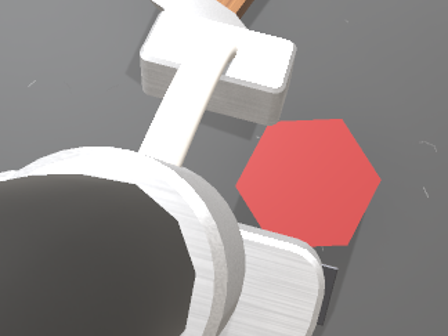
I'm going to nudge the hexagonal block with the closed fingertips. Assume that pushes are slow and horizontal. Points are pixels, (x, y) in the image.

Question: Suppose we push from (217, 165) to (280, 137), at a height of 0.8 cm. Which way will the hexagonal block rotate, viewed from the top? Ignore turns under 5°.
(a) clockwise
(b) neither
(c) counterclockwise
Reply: a
